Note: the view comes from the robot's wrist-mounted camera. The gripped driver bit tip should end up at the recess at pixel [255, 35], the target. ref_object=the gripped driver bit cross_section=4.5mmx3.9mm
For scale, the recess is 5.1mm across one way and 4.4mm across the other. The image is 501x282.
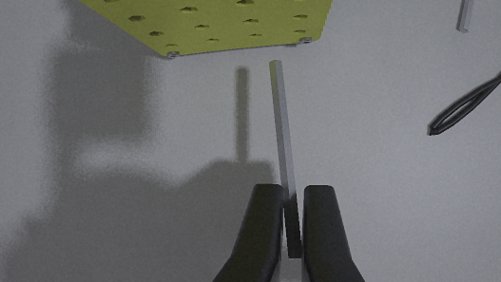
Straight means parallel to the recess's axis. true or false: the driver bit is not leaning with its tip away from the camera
false
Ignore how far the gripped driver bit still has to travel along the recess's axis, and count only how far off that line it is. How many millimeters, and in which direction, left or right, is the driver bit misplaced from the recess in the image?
5.7 mm, right
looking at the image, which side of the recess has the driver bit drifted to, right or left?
right
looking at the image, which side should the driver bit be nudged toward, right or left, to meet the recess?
left
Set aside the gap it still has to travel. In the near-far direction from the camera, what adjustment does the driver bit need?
Move it farther from the camera.
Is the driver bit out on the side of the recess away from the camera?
No
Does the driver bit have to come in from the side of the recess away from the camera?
No
